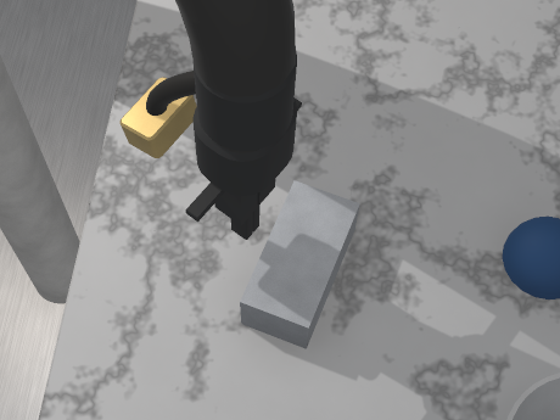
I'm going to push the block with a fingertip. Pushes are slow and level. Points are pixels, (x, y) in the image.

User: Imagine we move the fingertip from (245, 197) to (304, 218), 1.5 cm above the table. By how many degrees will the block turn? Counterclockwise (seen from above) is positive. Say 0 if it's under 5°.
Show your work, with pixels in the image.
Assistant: In the image, it goes mostly right.
The center of mass is at (300, 264). Projected to the push's height, it's at (299, 268).
The push's line passes above the center of mass.
Pushing right, above the center of mass, turns it clockwise.
Answer: -17
